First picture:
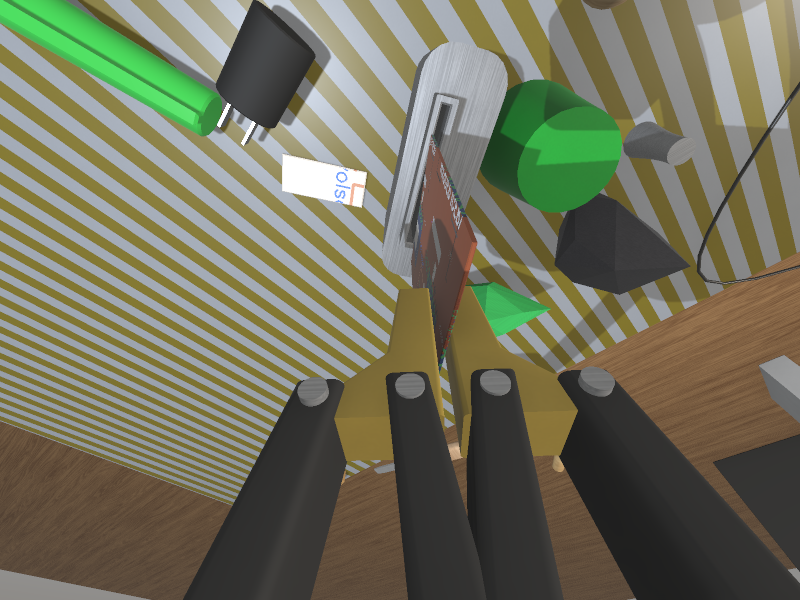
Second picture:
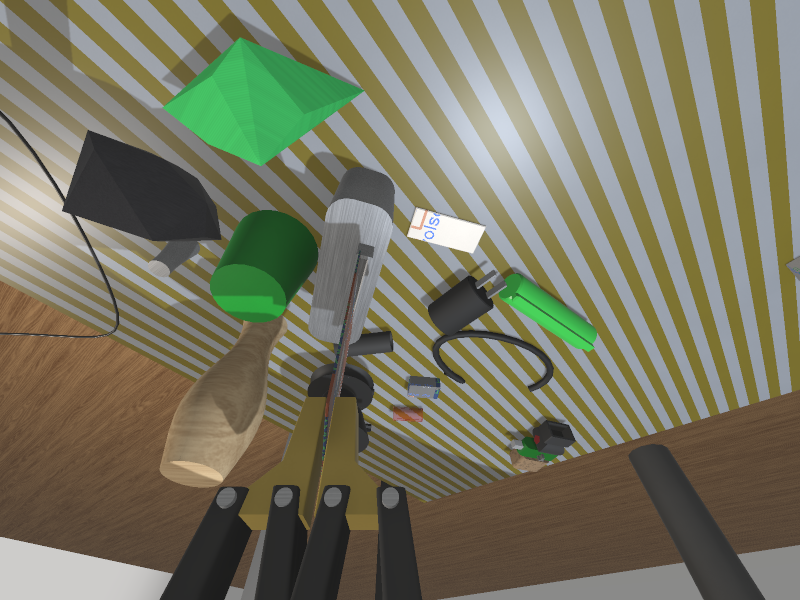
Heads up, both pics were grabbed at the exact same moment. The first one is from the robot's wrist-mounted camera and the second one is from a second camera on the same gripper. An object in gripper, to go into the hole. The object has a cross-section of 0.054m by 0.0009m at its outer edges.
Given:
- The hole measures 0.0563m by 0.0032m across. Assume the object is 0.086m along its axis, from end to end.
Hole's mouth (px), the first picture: [425, 182]
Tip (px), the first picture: [420, 205]
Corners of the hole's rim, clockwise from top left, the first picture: [442, 104], [450, 106], [412, 243], [406, 242]
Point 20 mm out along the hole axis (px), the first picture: [429, 197]
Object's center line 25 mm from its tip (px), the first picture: [424, 231]
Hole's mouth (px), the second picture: [352, 302]
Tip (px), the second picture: [354, 295]
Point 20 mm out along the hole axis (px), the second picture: [347, 326]
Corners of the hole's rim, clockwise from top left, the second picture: [360, 259], [366, 260], [346, 337], [341, 336]
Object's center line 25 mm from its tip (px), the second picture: [348, 326]
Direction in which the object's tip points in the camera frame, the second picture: [0.00, -0.60, 0.80]
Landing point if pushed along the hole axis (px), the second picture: [355, 290]
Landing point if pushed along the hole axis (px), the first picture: [420, 201]

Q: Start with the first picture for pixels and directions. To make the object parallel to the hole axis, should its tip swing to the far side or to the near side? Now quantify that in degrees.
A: 2° to the far side

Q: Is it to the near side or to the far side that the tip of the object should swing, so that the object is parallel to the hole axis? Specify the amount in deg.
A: 2° to the far side

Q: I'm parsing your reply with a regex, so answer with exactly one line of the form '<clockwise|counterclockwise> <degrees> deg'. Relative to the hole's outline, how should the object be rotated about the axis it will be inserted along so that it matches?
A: clockwise 6 deg

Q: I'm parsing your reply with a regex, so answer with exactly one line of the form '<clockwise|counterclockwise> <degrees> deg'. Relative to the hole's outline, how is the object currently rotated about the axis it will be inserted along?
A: counterclockwise 6 deg

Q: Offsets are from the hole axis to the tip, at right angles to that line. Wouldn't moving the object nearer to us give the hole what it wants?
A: Yes

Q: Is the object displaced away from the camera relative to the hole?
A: Yes

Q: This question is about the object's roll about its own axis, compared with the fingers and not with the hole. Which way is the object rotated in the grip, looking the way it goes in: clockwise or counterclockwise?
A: clockwise

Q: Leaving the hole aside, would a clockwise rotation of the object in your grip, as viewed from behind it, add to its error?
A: Yes
